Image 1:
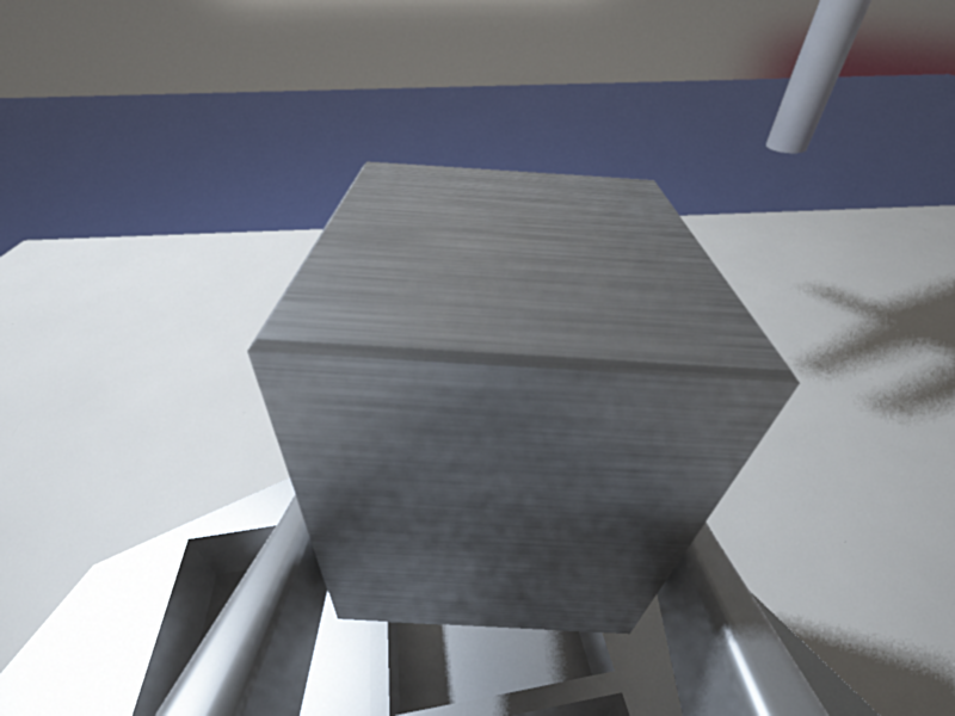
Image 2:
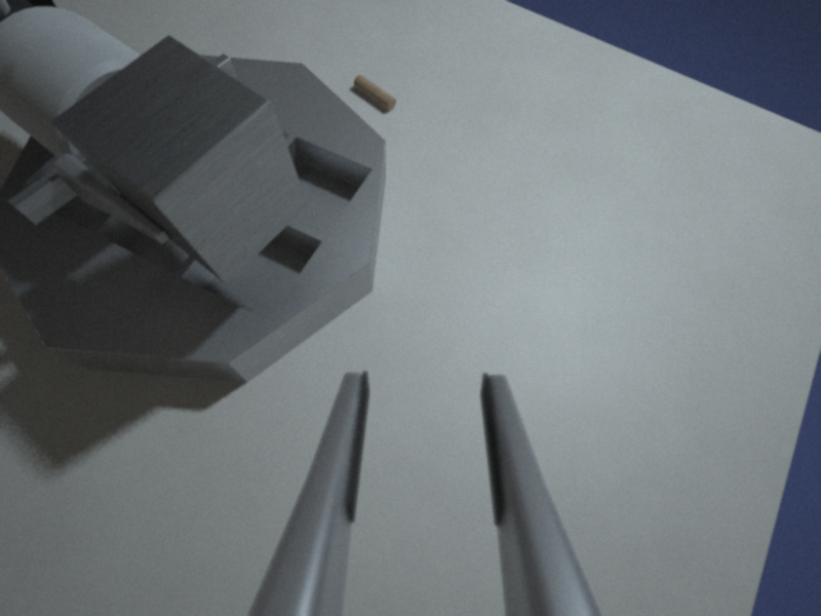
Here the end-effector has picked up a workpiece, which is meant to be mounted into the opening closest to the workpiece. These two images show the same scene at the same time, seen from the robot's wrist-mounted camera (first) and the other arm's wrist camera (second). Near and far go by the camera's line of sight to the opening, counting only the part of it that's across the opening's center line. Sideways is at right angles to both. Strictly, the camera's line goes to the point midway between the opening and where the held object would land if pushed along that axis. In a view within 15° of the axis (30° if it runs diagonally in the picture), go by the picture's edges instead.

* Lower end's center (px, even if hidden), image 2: (228, 214)
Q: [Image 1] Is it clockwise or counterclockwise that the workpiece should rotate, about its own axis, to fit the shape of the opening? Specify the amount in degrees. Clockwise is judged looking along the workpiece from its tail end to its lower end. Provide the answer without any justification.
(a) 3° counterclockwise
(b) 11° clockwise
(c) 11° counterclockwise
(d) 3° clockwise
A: c
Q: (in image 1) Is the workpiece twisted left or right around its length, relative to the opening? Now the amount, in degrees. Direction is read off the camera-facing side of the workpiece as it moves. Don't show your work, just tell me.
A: Left, 11°
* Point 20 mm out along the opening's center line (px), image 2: (243, 240)
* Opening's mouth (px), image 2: (253, 258)
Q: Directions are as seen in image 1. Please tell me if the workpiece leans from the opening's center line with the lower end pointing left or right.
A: Left
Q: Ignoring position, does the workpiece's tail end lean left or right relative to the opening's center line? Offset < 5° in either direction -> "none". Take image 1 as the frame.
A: none
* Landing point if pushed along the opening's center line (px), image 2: (252, 258)
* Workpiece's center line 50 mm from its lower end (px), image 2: (185, 147)
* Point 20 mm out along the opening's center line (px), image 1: (485, 546)
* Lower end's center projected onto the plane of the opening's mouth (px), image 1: (485, 582)
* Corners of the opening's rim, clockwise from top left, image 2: (241, 203), (322, 241), (267, 320), (180, 277)
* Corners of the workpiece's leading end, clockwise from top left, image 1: (390, 411), (582, 422), (623, 630), (343, 616)
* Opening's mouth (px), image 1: (484, 579)
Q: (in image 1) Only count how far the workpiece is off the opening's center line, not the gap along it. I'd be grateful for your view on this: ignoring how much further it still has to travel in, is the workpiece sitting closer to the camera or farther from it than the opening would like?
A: closer
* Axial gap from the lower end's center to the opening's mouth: 44.4 mm
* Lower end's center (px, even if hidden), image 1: (485, 501)
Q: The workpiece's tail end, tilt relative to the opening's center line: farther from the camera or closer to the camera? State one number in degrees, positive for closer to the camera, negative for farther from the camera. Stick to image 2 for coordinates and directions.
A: 2
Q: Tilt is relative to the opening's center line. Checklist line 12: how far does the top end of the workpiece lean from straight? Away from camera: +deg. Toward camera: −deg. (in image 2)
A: -2°
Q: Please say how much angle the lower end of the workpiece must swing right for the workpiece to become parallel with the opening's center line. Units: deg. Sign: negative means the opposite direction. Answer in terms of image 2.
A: -3
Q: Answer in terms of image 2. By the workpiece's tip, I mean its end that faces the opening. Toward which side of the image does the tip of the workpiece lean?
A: Right
